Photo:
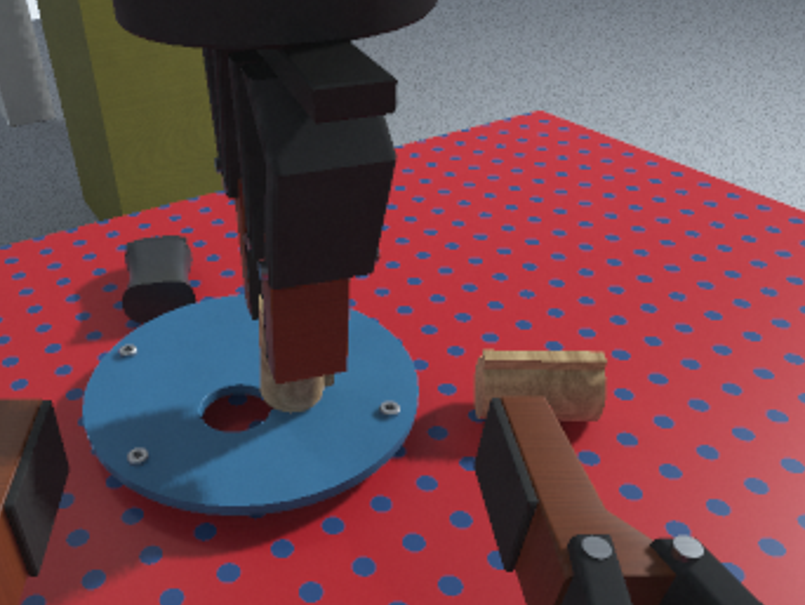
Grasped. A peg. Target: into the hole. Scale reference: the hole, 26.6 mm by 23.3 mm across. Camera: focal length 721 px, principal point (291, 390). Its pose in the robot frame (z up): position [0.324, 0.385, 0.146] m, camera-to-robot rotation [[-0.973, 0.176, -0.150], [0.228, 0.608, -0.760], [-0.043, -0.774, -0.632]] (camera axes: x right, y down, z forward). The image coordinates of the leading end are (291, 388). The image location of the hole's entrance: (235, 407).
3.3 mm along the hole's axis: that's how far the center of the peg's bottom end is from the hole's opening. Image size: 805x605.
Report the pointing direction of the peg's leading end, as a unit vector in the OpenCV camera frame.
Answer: [-0.02, 0.66, 0.75]

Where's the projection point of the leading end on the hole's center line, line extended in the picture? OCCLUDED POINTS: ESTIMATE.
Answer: (234, 399)

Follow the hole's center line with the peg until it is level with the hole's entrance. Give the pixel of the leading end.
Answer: (292, 396)

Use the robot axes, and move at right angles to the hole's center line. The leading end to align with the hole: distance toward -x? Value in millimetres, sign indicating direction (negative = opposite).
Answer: -19

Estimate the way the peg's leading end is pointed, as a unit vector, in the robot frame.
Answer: [0.02, -0.17, -0.99]

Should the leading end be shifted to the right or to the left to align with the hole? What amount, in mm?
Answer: Left, 19 mm

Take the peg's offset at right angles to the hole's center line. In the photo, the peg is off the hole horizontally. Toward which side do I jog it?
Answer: The left side

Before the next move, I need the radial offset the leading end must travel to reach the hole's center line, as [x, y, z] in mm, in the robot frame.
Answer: [18.9, 0.2, 0.0]

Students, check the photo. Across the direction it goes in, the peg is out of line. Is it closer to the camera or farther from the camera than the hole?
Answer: Farther

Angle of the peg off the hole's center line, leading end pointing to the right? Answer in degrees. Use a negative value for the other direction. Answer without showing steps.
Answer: -3

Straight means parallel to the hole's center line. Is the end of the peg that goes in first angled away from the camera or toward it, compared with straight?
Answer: away

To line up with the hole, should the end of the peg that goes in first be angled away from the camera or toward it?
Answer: toward

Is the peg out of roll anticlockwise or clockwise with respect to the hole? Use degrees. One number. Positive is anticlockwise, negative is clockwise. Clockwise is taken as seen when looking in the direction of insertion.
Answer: 4
